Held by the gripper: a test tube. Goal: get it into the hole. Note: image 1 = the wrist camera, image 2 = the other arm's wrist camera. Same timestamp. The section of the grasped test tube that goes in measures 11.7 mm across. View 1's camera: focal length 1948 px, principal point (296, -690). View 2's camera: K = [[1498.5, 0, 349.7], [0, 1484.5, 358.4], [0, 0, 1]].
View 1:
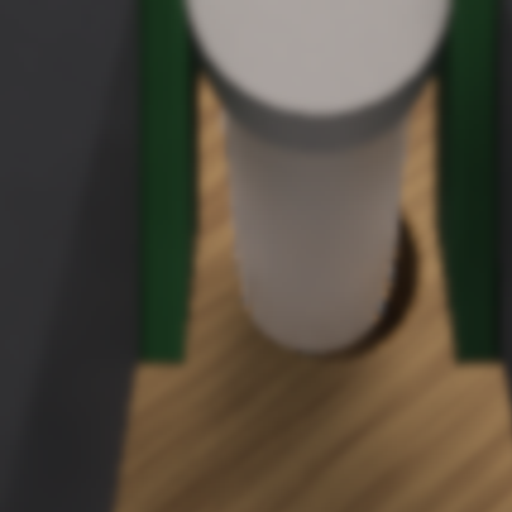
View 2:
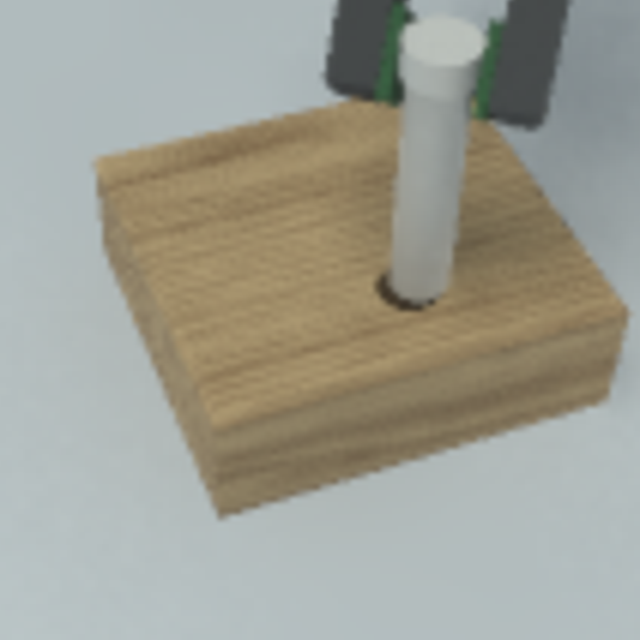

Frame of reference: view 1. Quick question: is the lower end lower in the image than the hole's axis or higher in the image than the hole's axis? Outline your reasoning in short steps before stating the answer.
Lower end at (314, 269), hole at (336, 264)
Gap along the axis ≈ 0.9 mm
Pushed straight in, it lands at (314, 273)
Its miss has a component of 8.7 px toward the bottom of the picture
Scale that way ≈ 14.17 px/mm
Offset = 8.7 / 14.17 = 0.6 mm
Final answer: lower

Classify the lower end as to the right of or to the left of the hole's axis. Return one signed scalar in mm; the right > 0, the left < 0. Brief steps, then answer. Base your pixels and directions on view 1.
Lower end at (314, 269), hole at (336, 264)
Gap along the axis ≈ 0.9 mm
Pushed straight in, it lands at (314, 273)
Its miss has a component of 22.4 px to the left
Scale that way ≈ 13.16 px/mm
Offset = 22.4 / 13.16 = 1.7 mm
Final answer: -1.7

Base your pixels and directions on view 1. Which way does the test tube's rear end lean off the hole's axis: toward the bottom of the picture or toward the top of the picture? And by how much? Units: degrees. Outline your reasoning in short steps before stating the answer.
Lower end at (314, 269)
50 mm back along its center line: (317, 23)
If it were straight, that would be at (318, 14)
The difference has a component of 8.8 px toward the bottom of the picture
At about 17.68 px/mm, that's 8.8 / 17.68 = 0.5 mm
Its rear end leans asin(0.5 / 50) = 1° that way, so its lower end points toward the top of the picture
Final answer: down, 1 degree
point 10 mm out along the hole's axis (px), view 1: (338, 224)
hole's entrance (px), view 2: (408, 286)
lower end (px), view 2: (418, 282)
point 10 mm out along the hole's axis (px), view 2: (412, 249)
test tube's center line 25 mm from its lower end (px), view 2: (428, 184)
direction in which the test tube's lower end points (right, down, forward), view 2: [-0.04, 0.67, 0.74]
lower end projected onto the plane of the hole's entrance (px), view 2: (418, 285)
